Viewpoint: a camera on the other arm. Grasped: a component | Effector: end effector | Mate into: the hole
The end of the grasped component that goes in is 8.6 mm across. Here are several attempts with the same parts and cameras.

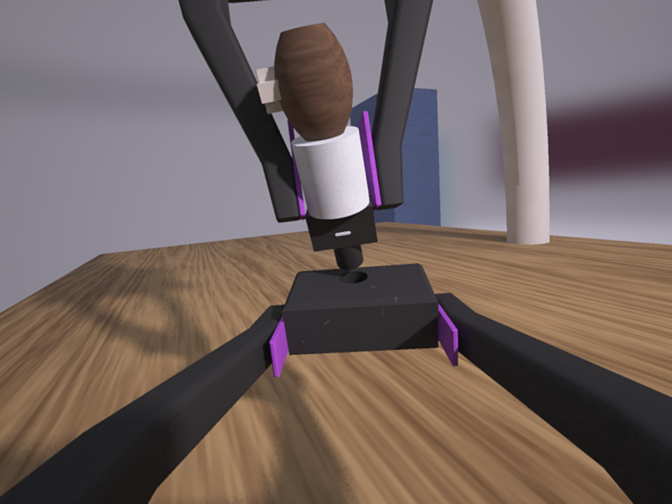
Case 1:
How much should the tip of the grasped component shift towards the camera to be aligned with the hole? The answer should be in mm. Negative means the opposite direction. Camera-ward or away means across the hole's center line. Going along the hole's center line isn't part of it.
3
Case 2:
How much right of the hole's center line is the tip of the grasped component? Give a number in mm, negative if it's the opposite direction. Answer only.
-1
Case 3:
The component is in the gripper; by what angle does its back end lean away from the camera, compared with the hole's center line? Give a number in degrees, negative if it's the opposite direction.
-10
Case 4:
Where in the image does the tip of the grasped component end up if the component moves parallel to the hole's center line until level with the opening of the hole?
[351, 273]
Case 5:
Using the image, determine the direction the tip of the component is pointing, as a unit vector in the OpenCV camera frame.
[0.19, 0.85, 0.49]

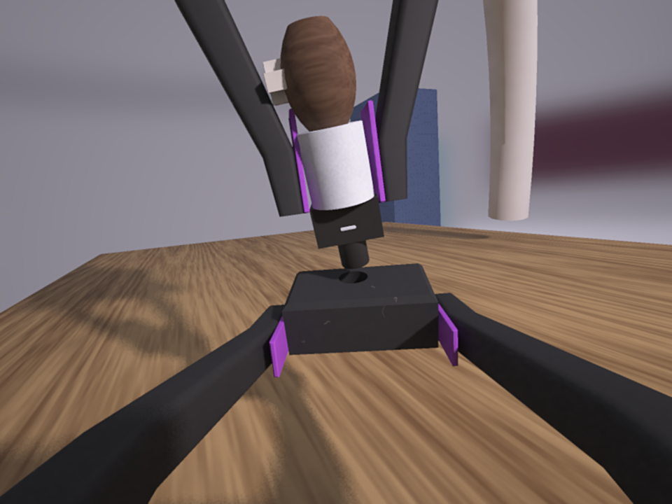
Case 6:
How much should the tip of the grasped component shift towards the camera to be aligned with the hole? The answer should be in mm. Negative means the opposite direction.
-1
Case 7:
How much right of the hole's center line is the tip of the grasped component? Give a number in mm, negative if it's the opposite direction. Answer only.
1
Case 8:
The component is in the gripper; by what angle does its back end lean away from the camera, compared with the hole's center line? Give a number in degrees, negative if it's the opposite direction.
-1
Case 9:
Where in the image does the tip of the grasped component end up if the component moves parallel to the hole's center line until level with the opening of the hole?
[357, 278]
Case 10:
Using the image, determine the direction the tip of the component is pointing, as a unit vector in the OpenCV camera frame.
[0.20, 0.92, 0.35]

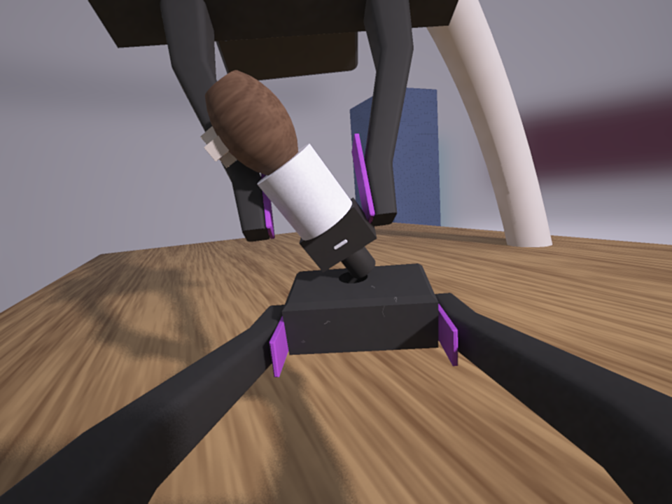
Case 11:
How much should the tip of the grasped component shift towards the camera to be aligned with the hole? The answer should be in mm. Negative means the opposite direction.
0
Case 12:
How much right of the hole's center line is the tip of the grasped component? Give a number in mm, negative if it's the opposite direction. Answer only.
4
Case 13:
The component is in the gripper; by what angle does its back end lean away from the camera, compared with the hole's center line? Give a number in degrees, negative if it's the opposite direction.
-5
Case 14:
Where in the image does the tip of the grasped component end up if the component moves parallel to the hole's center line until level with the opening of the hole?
[365, 275]
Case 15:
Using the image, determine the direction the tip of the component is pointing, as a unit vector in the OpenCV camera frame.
[0.58, 0.74, 0.33]

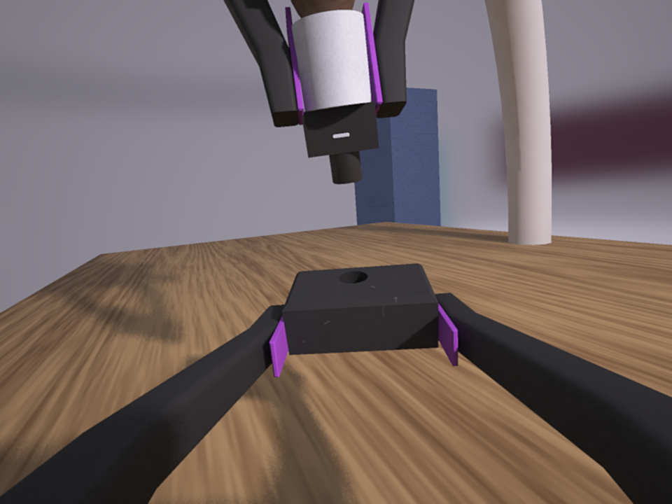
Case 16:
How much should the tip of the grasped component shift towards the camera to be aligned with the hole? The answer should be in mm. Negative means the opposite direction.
1
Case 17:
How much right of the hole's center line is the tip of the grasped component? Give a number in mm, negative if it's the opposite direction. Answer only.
1
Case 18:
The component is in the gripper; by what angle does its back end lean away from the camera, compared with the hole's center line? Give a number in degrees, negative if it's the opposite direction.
0
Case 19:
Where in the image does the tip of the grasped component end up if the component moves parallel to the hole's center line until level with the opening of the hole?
[355, 275]
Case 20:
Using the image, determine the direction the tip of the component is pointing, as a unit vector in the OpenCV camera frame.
[0.14, 0.93, 0.33]

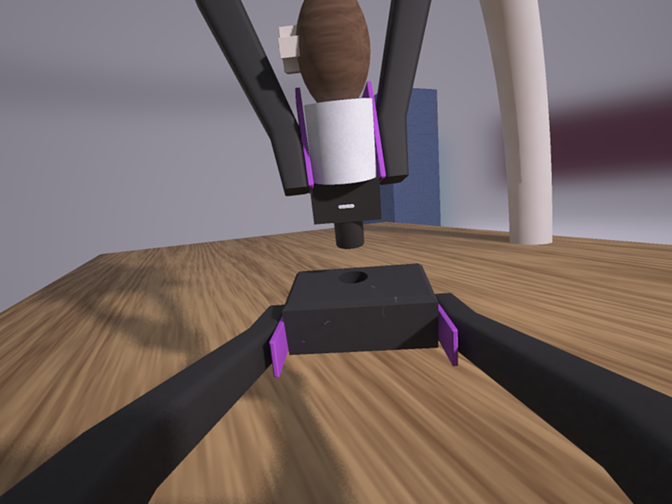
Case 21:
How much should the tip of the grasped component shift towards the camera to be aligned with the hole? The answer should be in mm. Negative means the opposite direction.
0
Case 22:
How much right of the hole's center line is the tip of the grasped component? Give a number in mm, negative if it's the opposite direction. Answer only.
0
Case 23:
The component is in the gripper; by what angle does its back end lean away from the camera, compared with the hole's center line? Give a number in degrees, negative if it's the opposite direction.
0
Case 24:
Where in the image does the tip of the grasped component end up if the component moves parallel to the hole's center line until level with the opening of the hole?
[353, 277]
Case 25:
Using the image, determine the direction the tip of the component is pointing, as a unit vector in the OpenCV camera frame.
[0.09, 0.94, 0.34]

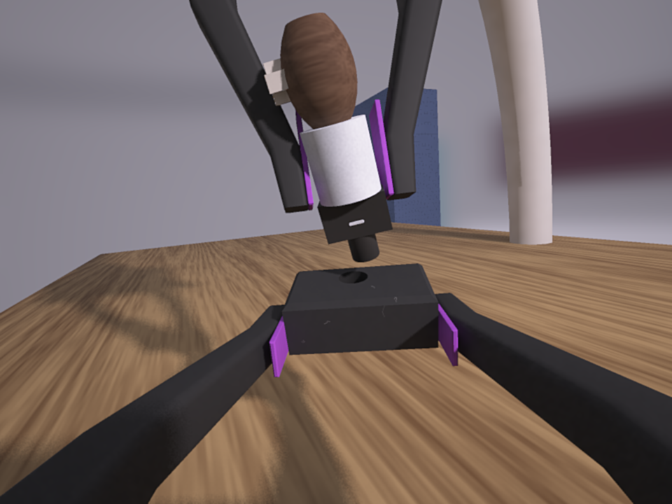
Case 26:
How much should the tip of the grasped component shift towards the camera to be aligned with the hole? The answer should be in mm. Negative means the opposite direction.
1
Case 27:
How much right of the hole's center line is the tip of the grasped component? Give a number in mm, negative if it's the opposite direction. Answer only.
5
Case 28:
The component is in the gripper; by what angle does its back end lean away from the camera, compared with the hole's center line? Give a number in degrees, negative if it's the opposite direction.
-3
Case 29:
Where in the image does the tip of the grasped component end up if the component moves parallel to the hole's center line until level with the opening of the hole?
[367, 274]
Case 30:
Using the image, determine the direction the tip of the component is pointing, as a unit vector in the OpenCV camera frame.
[0.26, 0.89, 0.37]
